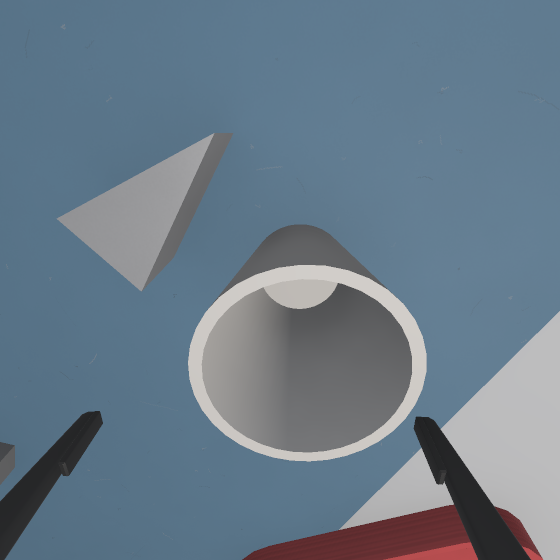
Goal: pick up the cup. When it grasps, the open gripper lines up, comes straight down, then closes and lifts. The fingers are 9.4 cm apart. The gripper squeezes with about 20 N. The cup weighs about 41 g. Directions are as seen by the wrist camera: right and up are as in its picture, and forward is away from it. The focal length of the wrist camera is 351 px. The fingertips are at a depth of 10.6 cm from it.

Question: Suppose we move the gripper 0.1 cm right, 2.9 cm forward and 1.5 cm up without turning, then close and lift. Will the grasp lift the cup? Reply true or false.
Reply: false
